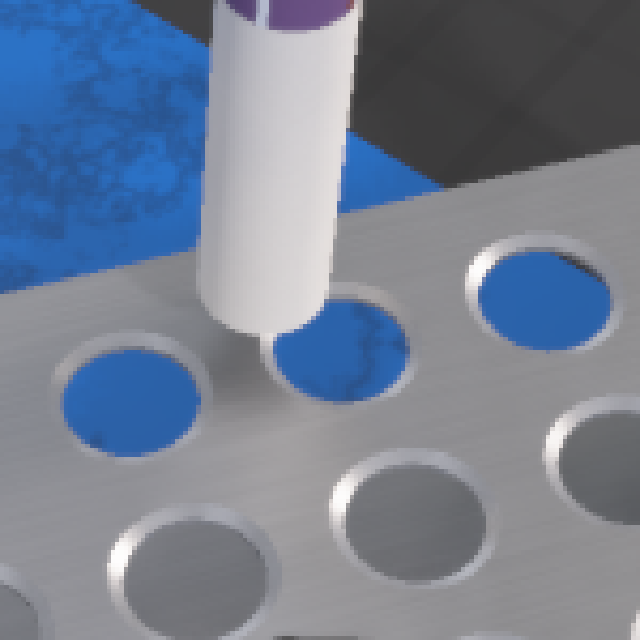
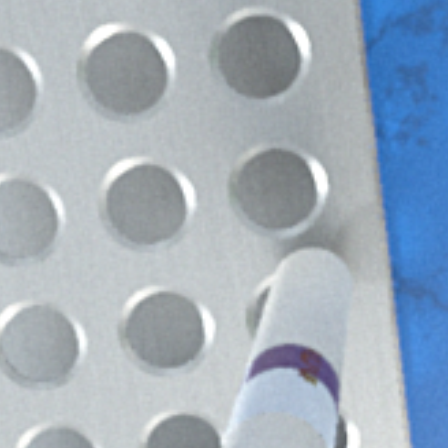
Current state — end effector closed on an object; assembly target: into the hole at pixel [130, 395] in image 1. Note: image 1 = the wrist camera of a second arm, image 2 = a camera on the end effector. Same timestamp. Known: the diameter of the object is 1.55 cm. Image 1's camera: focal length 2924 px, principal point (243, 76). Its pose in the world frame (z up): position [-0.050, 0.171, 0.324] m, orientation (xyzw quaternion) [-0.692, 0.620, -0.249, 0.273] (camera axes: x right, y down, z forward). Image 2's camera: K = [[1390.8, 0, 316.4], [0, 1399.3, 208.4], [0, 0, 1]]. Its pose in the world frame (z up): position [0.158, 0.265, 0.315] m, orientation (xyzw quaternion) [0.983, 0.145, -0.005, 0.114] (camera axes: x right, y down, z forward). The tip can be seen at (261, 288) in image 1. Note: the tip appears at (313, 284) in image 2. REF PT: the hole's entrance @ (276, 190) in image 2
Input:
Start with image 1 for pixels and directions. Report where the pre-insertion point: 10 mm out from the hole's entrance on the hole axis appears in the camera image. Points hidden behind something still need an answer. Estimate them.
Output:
(128, 342)
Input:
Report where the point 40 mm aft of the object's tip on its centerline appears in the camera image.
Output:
(282, 57)
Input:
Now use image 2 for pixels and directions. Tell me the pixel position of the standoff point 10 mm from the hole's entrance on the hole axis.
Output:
(273, 201)
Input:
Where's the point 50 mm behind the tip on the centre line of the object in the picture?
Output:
(292, 384)
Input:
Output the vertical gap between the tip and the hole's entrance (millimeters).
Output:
7.1 mm
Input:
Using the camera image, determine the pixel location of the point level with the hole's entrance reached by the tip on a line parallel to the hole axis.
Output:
(315, 274)
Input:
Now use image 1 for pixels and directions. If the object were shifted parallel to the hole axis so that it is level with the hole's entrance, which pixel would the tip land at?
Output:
(261, 326)
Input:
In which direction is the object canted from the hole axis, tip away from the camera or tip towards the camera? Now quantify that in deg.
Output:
away, 1°
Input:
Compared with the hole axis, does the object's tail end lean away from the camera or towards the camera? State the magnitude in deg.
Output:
towards, 1°
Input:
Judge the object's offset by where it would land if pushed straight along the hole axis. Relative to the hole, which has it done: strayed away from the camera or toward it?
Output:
away
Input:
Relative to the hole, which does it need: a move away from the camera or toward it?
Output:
toward
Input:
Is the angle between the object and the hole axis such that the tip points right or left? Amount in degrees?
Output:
left, 3°
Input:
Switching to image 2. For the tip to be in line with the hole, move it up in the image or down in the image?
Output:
up
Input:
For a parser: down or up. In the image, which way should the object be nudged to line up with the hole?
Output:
up
